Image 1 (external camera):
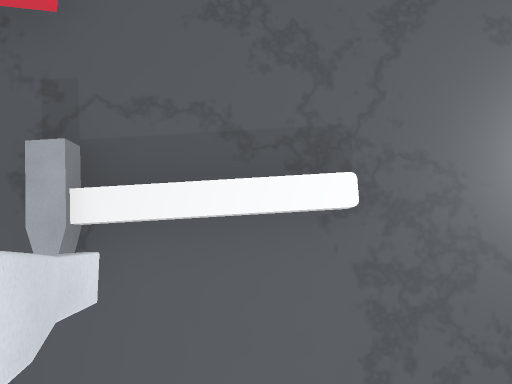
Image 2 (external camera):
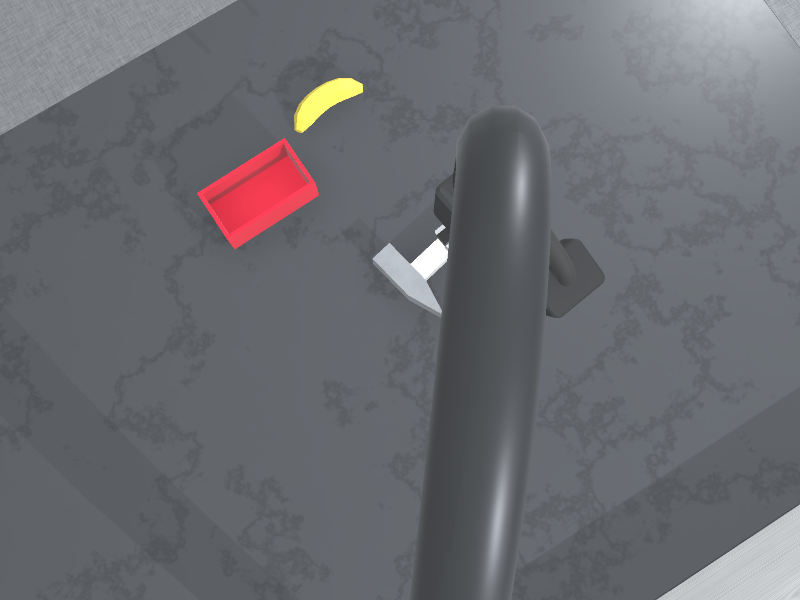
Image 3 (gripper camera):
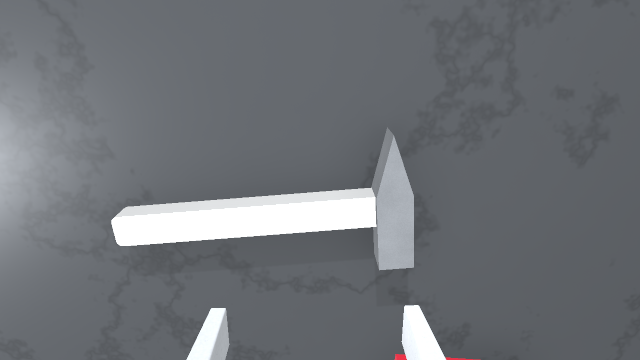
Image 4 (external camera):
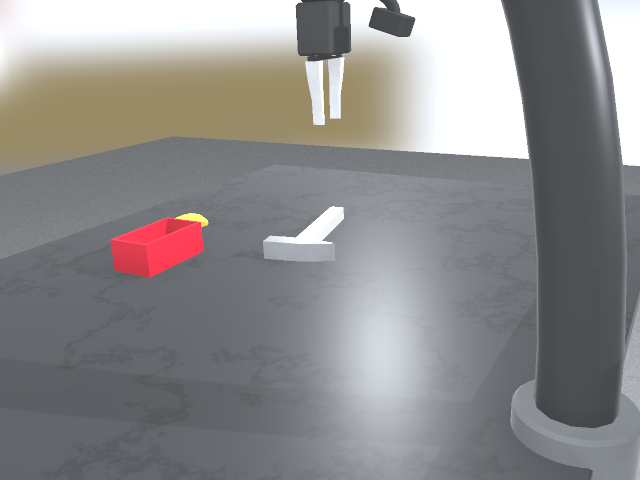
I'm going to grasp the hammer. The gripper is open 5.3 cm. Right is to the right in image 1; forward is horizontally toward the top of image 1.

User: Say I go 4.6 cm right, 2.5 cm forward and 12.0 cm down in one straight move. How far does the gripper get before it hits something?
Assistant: All the way
